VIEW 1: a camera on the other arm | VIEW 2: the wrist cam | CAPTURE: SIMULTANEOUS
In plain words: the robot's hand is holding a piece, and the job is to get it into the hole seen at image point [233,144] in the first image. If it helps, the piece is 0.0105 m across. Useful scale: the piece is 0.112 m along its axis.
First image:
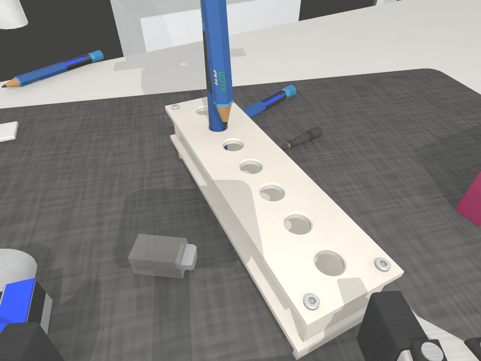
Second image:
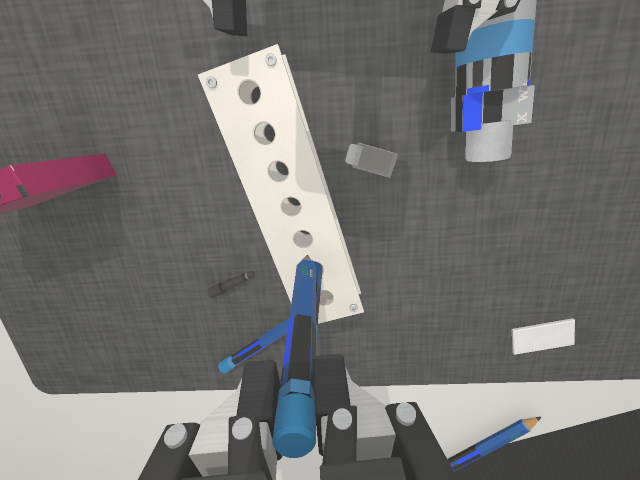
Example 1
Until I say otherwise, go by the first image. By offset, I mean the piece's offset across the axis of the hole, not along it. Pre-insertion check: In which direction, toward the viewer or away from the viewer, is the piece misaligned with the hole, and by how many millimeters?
Away from the viewer, 6.4 mm
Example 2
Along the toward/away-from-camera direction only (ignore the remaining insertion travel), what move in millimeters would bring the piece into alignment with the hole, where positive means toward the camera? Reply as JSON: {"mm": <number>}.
{"mm": 6.4}
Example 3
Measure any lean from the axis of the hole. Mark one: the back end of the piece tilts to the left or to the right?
left
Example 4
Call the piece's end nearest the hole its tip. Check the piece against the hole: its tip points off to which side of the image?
Right
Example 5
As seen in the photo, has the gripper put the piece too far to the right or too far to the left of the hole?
It has put it too far to the left.
